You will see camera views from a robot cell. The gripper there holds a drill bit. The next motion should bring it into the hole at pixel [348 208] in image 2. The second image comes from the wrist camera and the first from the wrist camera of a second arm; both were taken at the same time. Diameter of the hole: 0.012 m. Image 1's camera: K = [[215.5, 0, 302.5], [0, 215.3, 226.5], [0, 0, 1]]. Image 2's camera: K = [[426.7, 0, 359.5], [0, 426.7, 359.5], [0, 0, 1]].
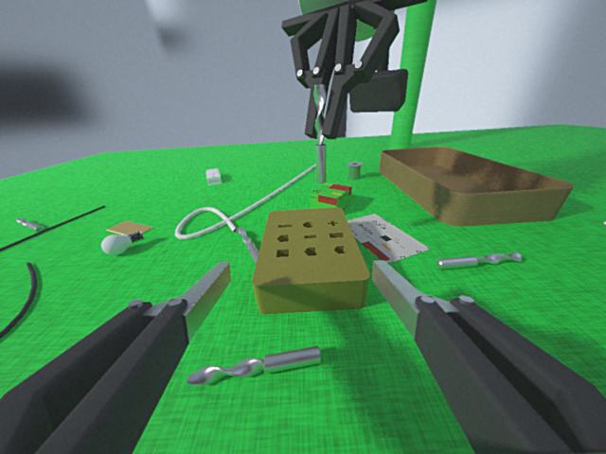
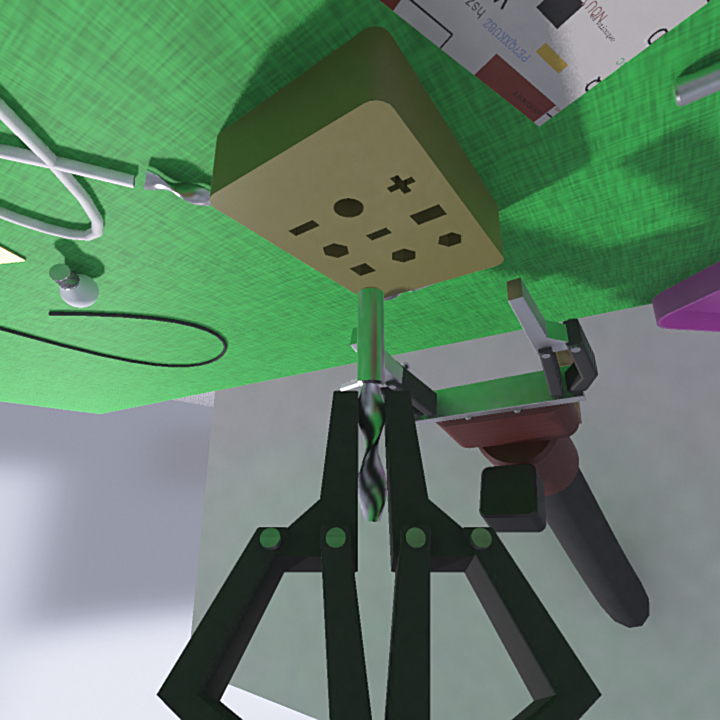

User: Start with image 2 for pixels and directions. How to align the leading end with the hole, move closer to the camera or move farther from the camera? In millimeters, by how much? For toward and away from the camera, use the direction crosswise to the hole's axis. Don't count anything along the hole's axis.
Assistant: farther, 10 mm
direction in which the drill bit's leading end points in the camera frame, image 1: [0.05, 0.86, 0.50]
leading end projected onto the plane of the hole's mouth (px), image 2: [369, 190]
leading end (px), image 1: [321, 182]
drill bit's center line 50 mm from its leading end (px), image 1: [320, 120]
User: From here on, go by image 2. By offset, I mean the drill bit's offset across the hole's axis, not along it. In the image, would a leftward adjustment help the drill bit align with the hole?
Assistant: Yes
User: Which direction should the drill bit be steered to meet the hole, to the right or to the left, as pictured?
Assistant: It should be steered to the left.
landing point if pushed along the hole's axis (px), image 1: [321, 221]
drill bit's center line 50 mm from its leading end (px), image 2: [371, 440]
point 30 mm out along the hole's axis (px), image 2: [348, 277]
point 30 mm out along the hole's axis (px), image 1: [307, 195]
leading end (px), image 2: [370, 291]
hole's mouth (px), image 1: [309, 224]
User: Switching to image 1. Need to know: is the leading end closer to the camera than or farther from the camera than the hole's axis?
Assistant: farther
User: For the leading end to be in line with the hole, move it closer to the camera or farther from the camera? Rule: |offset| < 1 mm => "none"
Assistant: closer
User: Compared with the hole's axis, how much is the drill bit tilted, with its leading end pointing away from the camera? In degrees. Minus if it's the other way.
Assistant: 0
